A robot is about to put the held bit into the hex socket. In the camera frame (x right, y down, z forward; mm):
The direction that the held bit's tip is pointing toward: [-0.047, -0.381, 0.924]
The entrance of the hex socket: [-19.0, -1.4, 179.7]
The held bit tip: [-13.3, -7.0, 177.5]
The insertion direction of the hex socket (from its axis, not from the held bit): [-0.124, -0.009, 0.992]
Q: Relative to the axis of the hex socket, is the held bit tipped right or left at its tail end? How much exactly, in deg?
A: left, 4 degrees
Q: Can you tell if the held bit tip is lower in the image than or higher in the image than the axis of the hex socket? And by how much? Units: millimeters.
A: higher, 5.6 mm
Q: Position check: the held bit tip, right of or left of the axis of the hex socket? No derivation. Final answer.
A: right
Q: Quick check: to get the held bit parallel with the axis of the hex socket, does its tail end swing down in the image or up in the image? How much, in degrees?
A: up, 22 degrees
